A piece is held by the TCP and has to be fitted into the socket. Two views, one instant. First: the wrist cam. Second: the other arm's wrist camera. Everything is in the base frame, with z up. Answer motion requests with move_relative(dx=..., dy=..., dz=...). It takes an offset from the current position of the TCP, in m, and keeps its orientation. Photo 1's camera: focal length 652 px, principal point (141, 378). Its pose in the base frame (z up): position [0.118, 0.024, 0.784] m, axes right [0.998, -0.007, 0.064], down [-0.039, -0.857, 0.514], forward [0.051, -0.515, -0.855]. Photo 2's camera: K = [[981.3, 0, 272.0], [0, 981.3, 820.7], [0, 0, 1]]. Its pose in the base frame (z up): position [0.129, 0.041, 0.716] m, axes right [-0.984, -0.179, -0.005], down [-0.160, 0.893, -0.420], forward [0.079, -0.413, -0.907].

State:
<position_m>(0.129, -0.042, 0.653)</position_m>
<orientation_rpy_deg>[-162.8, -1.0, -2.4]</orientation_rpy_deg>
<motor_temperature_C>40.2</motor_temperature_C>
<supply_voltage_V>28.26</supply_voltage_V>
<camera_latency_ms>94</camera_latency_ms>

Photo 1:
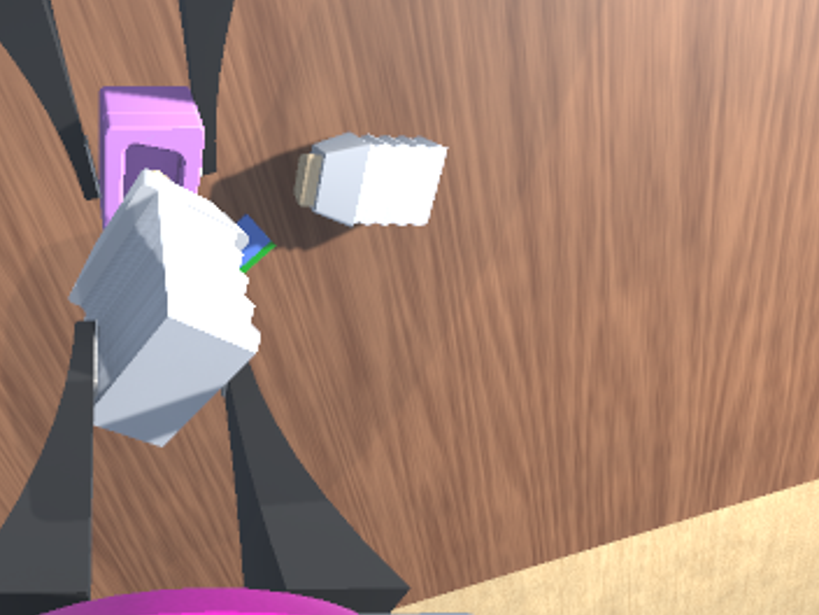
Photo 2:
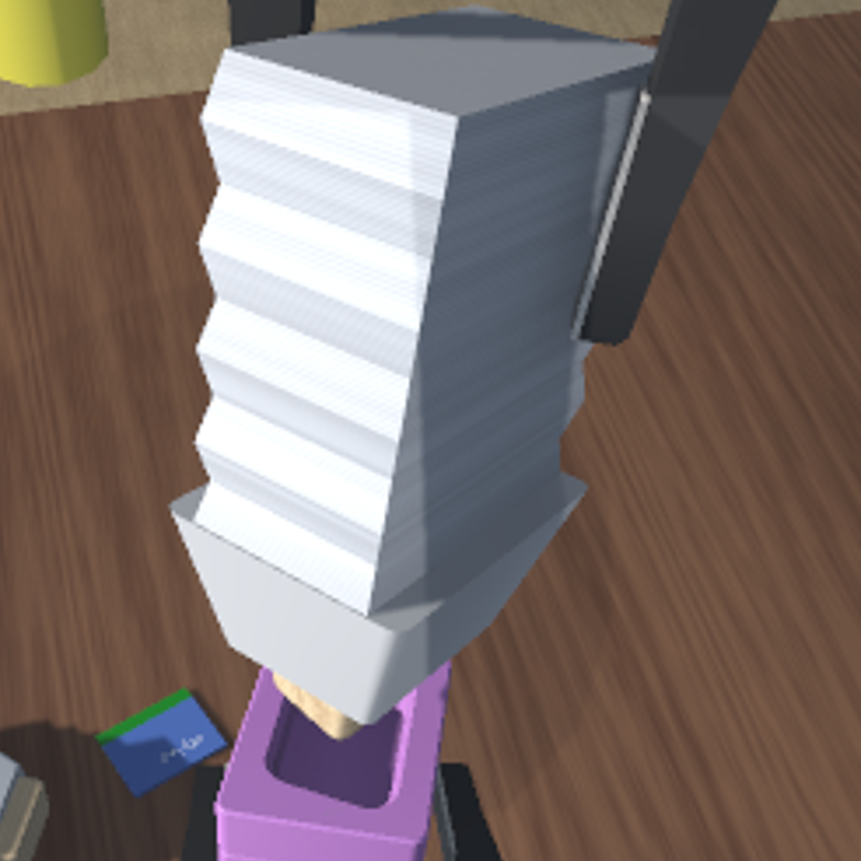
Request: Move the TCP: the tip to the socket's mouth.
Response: move_relative(dx=0.001, dy=0.004, dz=-0.007)
